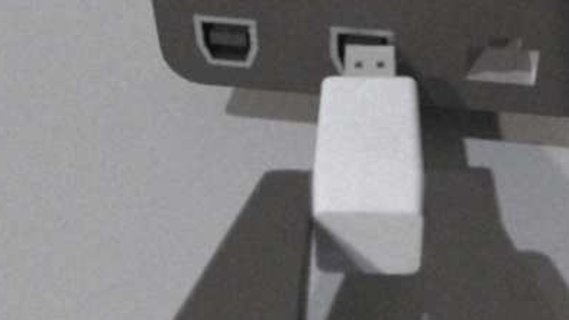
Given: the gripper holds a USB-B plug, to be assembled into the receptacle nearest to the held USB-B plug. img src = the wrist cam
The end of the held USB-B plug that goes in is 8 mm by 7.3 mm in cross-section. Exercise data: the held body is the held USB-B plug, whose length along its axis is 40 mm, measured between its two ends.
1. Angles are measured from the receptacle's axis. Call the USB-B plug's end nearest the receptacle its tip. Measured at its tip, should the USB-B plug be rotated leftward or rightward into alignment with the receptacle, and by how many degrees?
Rightward, 7°
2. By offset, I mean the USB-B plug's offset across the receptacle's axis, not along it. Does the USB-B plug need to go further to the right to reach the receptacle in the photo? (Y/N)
N
